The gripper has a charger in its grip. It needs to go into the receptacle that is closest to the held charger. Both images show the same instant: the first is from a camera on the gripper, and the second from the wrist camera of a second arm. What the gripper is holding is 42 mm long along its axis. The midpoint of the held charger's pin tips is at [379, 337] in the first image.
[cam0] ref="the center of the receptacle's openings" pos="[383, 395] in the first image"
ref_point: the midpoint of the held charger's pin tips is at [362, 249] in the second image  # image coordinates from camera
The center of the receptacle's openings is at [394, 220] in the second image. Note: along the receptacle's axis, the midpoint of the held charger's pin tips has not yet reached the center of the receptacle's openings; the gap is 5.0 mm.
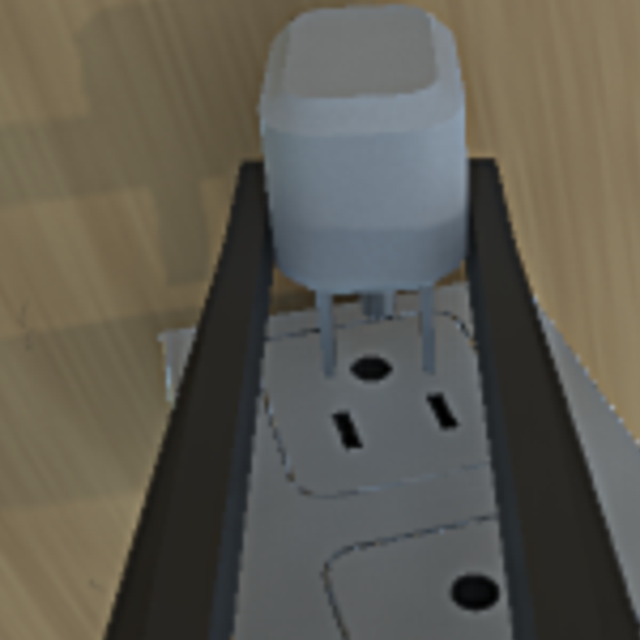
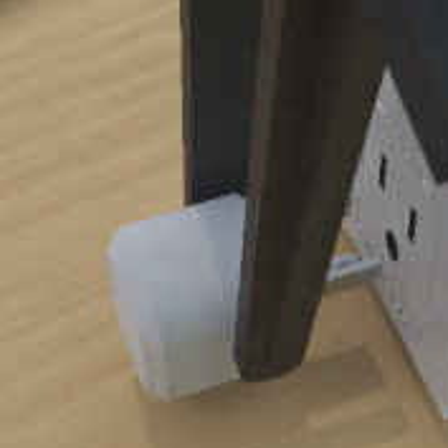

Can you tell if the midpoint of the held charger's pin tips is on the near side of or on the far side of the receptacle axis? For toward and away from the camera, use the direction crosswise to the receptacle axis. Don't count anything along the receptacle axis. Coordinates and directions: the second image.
far side
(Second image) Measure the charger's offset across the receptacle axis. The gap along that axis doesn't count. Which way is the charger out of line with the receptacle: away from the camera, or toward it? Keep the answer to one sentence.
It is out of line away from the camera.
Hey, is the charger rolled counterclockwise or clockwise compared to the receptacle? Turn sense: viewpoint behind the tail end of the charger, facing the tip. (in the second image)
clockwise
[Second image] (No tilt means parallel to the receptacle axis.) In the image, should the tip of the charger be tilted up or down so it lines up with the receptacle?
down
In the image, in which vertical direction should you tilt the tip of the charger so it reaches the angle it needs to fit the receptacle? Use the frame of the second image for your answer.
Down
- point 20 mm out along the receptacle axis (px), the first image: [383, 272]
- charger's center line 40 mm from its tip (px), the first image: [361, 64]
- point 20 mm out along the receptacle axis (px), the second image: [280, 250]
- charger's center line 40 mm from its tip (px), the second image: [139, 320]
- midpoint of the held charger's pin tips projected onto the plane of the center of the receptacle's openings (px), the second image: [389, 241]
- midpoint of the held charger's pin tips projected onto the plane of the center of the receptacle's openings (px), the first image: [379, 366]
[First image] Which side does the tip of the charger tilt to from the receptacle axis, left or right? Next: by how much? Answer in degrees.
right, 3°
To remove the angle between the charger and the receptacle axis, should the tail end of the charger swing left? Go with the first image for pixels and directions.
no
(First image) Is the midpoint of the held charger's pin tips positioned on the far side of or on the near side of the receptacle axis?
far side
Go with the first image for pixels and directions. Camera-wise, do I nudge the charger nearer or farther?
nearer
